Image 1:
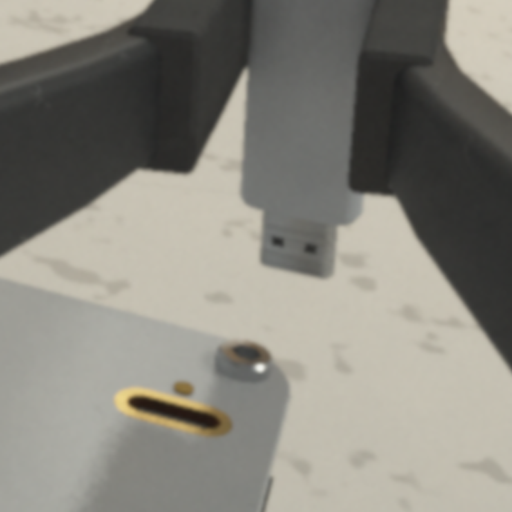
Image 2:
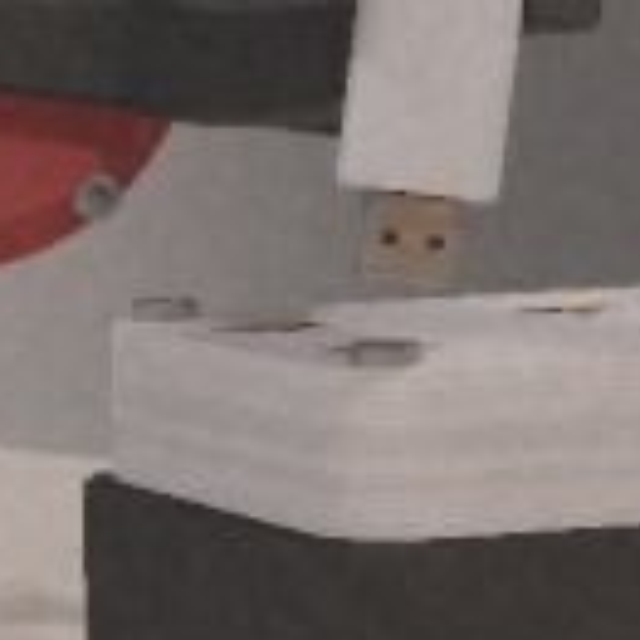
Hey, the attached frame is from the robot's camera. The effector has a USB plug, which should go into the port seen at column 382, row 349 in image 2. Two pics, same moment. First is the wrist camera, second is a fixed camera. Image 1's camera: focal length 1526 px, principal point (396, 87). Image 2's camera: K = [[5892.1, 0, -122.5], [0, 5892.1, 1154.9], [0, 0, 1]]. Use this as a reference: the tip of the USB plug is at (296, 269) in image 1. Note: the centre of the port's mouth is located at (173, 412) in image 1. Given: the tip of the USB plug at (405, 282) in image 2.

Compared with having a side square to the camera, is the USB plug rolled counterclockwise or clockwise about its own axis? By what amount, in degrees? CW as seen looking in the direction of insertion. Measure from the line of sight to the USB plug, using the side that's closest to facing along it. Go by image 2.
Counterclockwise, 10°
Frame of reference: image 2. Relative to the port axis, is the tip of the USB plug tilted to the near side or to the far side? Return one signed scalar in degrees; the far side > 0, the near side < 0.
-7
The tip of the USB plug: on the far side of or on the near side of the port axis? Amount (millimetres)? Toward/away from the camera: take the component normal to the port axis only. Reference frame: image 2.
Near side, 23 mm
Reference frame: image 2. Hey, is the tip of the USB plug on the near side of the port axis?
Yes
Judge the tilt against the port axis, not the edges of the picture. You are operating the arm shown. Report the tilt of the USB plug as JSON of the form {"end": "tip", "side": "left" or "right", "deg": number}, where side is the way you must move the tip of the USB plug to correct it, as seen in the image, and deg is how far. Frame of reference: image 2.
{"end": "tip", "side": "right", "deg": 8}
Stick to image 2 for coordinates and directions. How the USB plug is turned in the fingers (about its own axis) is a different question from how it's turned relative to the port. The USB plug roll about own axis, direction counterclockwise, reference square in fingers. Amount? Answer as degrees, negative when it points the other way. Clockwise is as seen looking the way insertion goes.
-13
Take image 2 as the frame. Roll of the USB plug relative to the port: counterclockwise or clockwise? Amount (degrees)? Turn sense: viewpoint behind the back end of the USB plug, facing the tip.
Clockwise, 13°
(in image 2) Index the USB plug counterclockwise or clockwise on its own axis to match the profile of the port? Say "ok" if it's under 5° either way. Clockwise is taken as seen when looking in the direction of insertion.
Counterclockwise
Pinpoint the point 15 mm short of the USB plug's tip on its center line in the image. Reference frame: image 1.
(305, 137)
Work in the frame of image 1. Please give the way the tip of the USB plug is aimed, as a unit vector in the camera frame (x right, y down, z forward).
[-0.09, 0.94, 0.34]
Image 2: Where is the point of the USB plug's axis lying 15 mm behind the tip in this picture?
(428, 93)
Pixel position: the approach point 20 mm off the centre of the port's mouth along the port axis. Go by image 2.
(379, 107)
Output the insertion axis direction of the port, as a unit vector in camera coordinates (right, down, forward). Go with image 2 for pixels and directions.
[0.03, 0.97, 0.22]
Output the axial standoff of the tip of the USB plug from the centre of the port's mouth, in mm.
7 mm
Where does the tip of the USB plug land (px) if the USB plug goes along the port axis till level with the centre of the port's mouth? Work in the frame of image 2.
(405, 374)
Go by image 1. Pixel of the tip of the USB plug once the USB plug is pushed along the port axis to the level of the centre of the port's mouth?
(280, 330)
